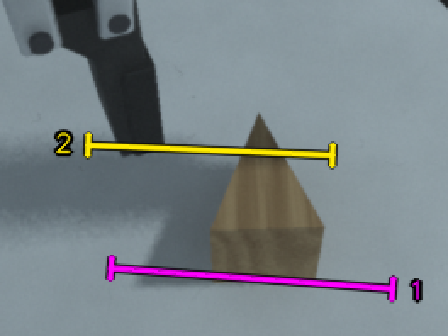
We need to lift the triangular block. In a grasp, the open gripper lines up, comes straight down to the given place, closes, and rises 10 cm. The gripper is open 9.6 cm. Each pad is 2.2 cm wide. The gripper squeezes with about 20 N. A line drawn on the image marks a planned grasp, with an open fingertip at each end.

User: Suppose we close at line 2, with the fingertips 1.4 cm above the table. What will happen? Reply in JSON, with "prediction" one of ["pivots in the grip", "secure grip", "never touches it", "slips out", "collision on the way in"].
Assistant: {"prediction": "secure grip"}
